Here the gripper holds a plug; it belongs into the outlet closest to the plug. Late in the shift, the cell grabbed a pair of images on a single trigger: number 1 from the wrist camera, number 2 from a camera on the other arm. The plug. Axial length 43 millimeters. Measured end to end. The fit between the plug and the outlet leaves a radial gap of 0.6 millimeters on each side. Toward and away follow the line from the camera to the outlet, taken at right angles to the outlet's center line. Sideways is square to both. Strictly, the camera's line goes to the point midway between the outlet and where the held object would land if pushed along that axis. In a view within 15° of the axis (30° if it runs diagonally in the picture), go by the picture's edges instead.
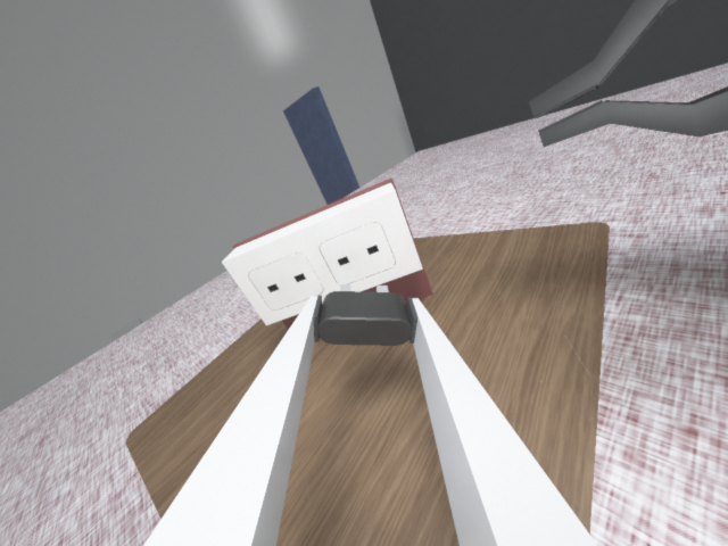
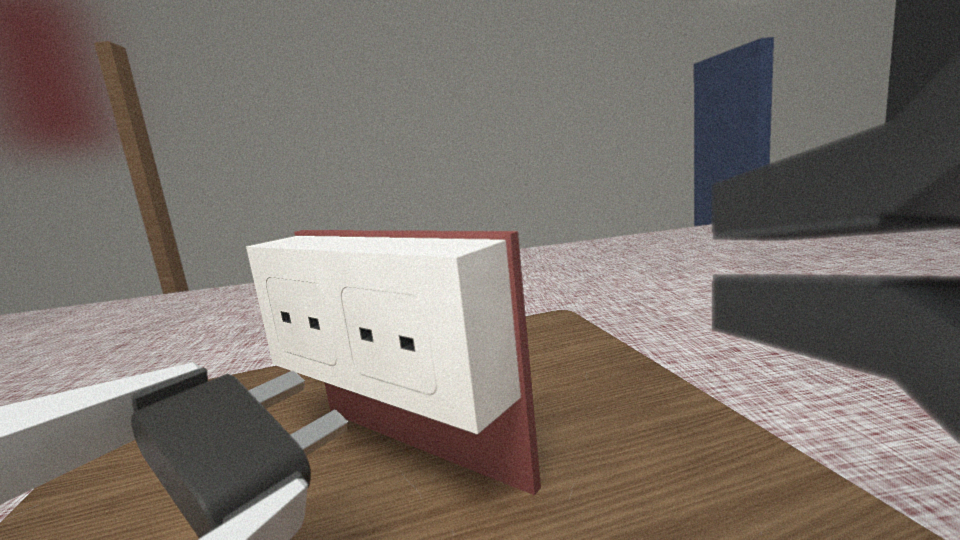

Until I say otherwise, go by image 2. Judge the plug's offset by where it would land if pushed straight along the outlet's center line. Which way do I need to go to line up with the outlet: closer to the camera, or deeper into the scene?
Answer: Closer to the camera.
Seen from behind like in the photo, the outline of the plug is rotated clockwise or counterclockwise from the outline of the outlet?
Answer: clockwise
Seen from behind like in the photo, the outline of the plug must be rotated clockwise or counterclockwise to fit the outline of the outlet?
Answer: counterclockwise
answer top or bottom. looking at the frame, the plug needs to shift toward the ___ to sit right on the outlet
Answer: top
